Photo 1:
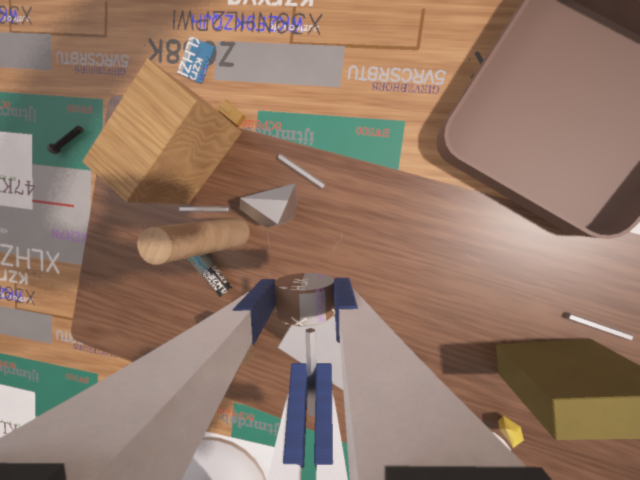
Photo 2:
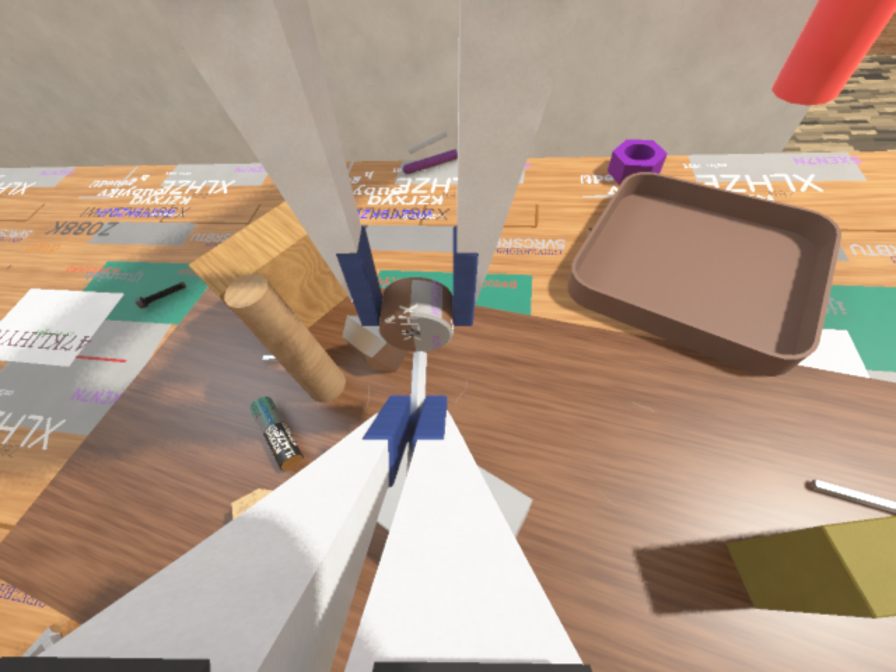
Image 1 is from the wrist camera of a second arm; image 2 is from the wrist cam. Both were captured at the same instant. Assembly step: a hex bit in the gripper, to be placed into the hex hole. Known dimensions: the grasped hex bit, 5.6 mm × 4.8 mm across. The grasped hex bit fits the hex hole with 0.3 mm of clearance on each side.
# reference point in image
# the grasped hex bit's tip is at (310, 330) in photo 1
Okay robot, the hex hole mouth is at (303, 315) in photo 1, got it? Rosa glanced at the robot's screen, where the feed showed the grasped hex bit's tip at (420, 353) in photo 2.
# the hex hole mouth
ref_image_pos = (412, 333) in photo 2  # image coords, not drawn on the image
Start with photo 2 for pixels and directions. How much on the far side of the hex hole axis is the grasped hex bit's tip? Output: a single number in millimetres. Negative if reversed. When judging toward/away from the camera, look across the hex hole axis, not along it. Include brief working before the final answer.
Photo 2: tip at (420, 353), hex hole at (412, 333)
Photo 1: tip at (310, 330), hex hole at (303, 315)
Let g be the gap along the axis, d the offset away from photo 2's camera, and s the offset to the right in photo 2
s ≈ 3.3 mm
In photo 2 it looks 7.3 mm out along the axis: 0.86 g + 0.51 d - 0.01 s = 7.3
In photo 1 it looks 7.3 mm out along the axis: 0.92 g - 0.4 d = 7.3
Solving: g = 8.2 mm, d = 0.6 mm
So: +0.6

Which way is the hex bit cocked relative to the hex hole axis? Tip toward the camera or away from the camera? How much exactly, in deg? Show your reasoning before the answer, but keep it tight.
If it were straight, the hex bit would be seen about 62° from end-on
It's seen about 62° from end-on
Its tail end leans 62 - 62 = 0°
So: 0 deg

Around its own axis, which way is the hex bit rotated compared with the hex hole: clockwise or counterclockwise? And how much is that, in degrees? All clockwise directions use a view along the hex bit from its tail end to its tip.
Can't tell exactly from this view: probably between 21 deg clockwise and 24 deg counterclockwise. I'd look again from closer, or from another side.
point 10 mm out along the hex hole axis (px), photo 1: (303, 334)
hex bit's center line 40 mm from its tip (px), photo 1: (312, 402)
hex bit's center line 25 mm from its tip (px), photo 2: (417, 418)
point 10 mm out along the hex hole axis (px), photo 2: (411, 356)
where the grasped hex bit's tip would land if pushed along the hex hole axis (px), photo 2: (421, 335)
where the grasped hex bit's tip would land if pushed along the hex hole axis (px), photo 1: (309, 314)
